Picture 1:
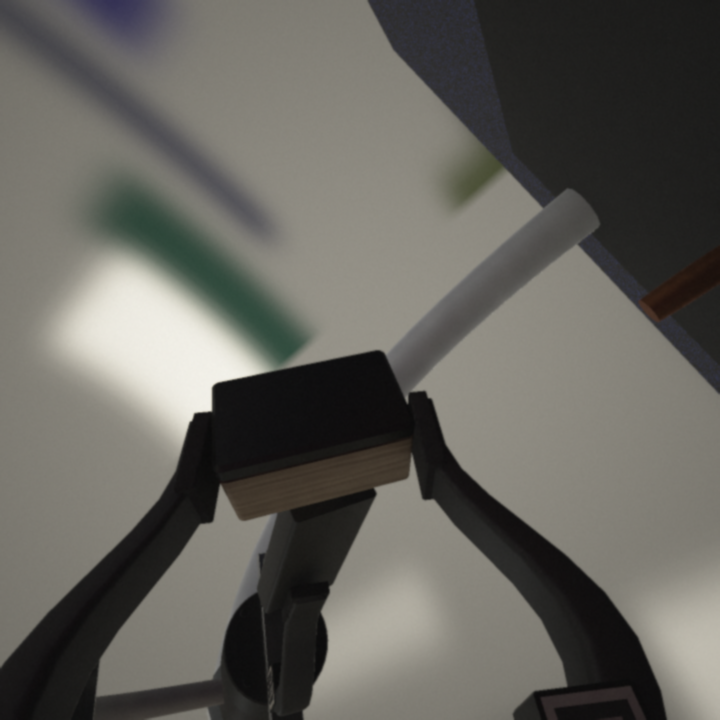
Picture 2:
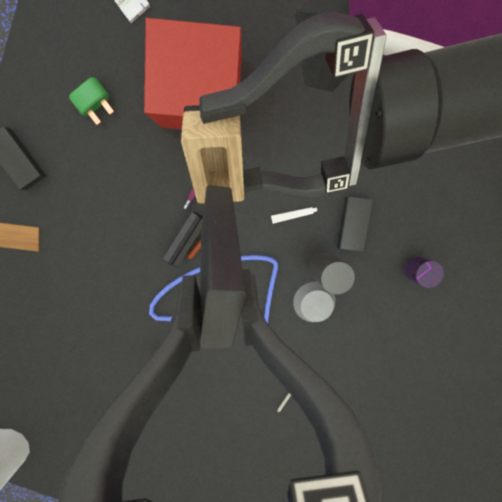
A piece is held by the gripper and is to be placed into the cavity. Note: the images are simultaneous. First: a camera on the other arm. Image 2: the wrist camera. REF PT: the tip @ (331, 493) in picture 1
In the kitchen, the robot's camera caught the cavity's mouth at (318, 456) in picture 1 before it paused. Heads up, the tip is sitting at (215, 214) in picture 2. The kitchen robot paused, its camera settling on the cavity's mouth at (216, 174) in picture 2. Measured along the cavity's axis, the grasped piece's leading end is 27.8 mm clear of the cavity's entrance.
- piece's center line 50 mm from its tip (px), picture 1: (305, 560)
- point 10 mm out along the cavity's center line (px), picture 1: (320, 472)
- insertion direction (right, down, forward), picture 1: [-0.03, -0.71, -0.70]
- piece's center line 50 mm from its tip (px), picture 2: (218, 278)
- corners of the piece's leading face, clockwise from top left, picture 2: (206, 184), (232, 187), (223, 239), (200, 237)
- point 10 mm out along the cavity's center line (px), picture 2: (216, 186)
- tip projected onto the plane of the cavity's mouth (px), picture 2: (215, 177)
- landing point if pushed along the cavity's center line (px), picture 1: (325, 452)
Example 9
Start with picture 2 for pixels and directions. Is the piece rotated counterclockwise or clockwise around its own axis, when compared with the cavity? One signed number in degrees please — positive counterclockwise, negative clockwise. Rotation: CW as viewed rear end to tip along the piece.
-14
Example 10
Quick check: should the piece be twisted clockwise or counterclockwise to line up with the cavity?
counterclockwise
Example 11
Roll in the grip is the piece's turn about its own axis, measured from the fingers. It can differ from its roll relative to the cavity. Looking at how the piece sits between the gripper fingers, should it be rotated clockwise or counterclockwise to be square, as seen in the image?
Counterclockwise
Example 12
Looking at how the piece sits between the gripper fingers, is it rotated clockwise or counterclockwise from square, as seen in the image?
Clockwise
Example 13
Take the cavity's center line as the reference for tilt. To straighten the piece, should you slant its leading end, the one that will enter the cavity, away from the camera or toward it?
toward
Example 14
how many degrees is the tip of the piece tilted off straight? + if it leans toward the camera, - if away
-19°
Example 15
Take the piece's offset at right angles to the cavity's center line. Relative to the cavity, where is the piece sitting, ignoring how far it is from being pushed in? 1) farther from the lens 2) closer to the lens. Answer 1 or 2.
1
